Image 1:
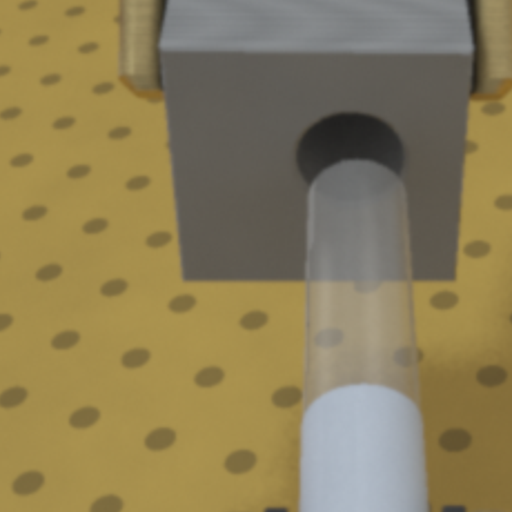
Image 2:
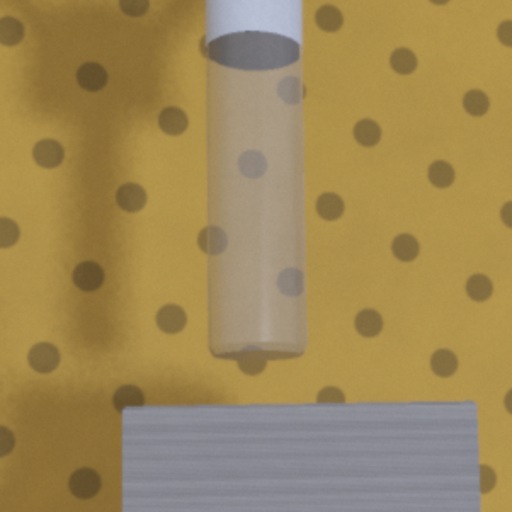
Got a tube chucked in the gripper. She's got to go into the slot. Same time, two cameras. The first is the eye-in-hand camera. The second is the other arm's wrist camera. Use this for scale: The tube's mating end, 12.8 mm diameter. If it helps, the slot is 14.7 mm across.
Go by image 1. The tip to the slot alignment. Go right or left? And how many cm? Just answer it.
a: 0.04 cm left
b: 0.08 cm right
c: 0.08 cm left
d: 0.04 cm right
c
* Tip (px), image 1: (357, 195)
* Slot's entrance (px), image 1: (350, 161)
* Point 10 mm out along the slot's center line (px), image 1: (351, 206)
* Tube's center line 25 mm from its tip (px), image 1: (360, 325)
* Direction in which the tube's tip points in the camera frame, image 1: [-0.05, -0.64, 0.77]
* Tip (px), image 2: (257, 355)
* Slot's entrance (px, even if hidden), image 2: (264, 413)
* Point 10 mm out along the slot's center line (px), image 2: (263, 335)
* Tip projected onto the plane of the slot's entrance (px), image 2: (258, 413)
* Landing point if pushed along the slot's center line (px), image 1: (356, 162)
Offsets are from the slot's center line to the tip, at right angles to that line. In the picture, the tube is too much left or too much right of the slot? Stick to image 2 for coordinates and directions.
Too much left
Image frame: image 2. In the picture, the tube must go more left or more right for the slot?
More right
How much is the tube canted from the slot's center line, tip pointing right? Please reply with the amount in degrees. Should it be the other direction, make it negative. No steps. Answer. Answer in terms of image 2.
0
